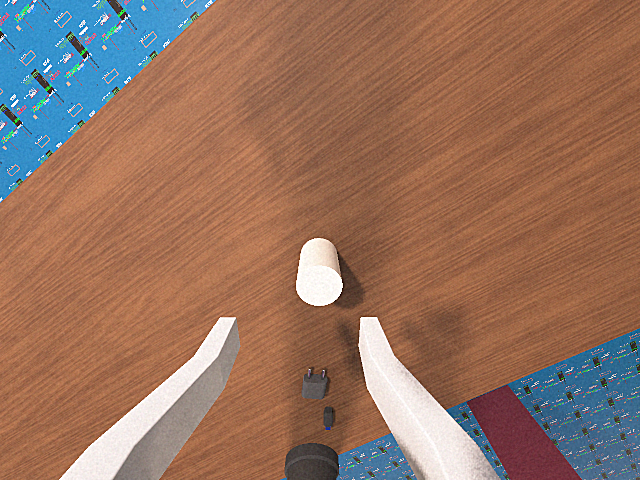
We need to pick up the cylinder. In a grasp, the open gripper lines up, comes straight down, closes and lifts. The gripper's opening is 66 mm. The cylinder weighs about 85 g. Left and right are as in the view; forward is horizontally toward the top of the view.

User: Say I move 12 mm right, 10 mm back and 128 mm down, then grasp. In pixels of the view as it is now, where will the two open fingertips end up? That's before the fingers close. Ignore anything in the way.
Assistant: (287, 253) and (351, 253)

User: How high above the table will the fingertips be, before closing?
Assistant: 27 mm

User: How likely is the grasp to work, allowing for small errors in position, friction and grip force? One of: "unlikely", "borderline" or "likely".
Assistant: likely
